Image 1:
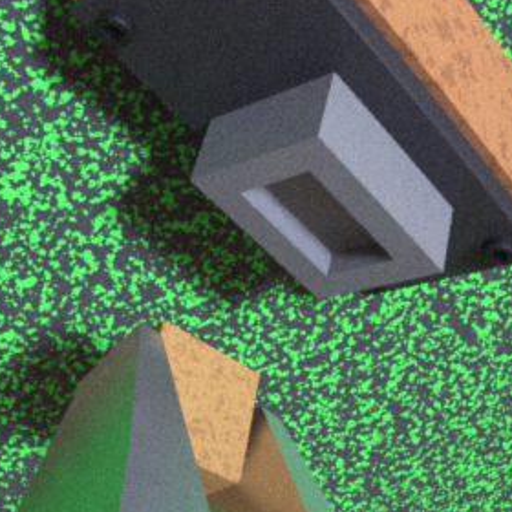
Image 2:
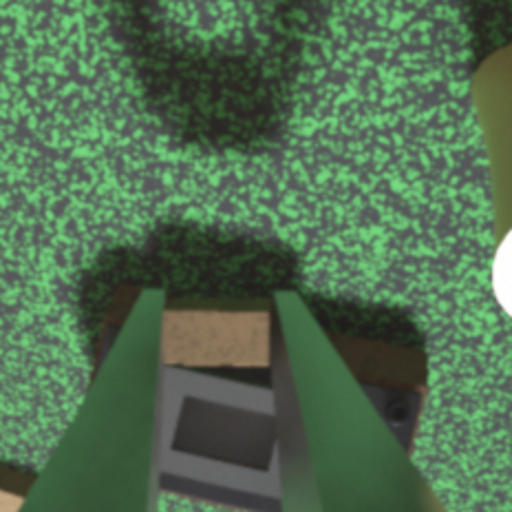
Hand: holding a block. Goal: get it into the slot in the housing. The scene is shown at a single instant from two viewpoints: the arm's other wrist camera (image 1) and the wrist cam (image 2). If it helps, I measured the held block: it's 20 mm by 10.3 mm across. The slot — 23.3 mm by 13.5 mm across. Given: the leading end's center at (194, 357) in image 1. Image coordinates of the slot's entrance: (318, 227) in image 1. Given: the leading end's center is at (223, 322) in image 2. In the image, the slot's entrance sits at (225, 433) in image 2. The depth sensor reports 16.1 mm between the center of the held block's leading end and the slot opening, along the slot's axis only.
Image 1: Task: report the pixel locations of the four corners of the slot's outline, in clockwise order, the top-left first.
(239, 193), (309, 171), (394, 259), (326, 275)
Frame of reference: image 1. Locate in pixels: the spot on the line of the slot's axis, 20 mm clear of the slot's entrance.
(290, 337)
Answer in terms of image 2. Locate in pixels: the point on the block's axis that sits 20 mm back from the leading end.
(215, 337)
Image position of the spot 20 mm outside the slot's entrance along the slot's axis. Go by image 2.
(221, 449)
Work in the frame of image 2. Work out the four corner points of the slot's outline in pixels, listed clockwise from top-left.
(183, 394), (281, 417), (267, 472), (170, 449)
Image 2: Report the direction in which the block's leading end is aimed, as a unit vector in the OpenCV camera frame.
[0.11, 0.10, 0.99]
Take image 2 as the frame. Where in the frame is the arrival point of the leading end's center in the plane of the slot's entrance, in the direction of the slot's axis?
(226, 320)
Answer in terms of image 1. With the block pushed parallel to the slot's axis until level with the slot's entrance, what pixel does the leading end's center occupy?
(220, 278)
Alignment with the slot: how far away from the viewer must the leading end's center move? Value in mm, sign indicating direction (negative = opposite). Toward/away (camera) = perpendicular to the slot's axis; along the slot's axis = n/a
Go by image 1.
-23.1
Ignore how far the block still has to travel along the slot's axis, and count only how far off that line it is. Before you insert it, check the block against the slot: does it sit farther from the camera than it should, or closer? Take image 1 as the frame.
Farther
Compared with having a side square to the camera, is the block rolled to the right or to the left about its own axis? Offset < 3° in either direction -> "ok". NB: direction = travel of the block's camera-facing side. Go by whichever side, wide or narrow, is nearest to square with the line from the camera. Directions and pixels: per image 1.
right
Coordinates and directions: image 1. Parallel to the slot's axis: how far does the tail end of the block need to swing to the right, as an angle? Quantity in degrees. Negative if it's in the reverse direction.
-4.7
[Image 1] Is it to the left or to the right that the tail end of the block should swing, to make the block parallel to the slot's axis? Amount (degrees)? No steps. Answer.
left, 4.7°
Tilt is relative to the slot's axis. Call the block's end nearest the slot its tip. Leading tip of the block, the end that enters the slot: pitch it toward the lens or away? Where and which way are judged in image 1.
Toward the lens
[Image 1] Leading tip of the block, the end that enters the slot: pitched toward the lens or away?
Away
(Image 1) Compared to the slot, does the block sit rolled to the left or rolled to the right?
left
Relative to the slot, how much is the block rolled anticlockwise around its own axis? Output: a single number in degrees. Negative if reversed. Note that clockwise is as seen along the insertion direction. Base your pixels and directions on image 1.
12.4
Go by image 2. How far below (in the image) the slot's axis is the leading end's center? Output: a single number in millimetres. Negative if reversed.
-26.7
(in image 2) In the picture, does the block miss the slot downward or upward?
It misses upward in the picture.
